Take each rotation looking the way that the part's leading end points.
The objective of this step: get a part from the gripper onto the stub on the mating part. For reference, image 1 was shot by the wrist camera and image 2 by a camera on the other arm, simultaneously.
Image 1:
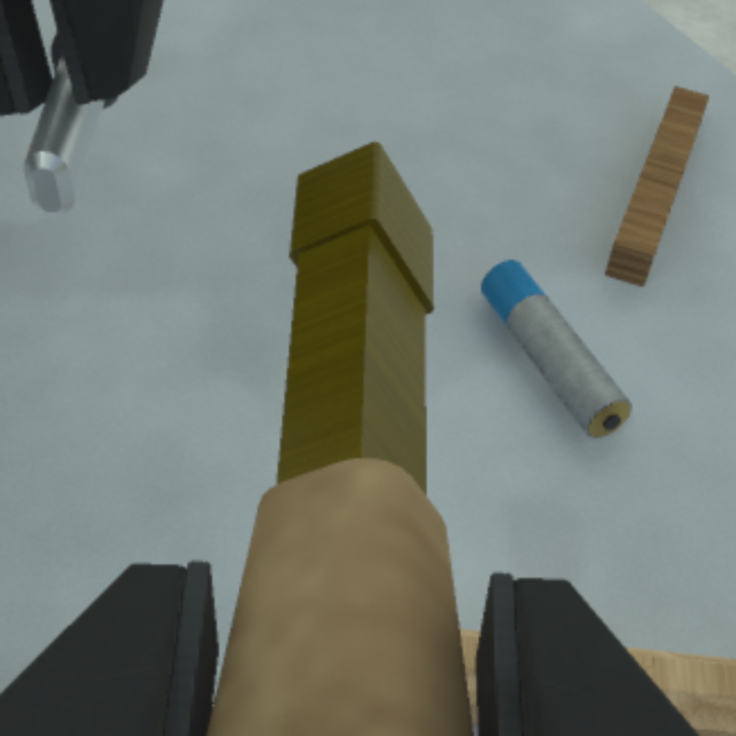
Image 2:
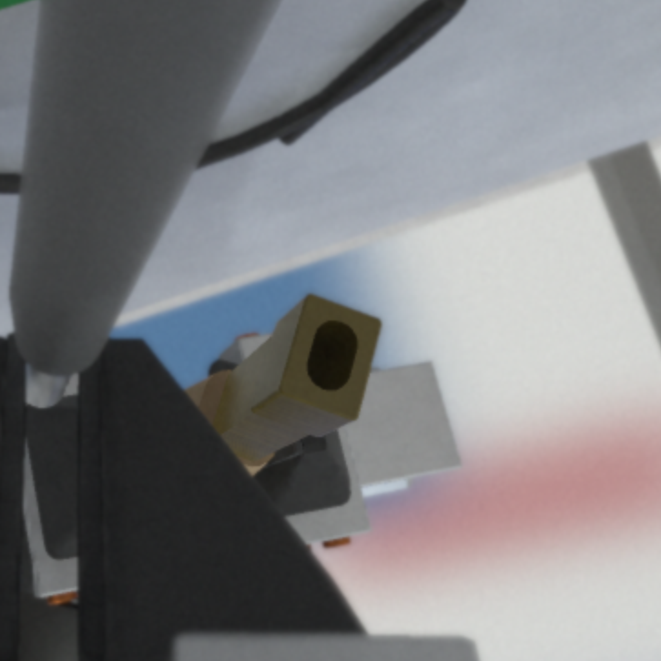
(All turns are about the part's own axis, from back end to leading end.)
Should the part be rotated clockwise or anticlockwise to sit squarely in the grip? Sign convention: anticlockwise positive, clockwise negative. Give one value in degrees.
-30
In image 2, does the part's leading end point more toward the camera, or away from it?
toward
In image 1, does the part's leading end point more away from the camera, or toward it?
away
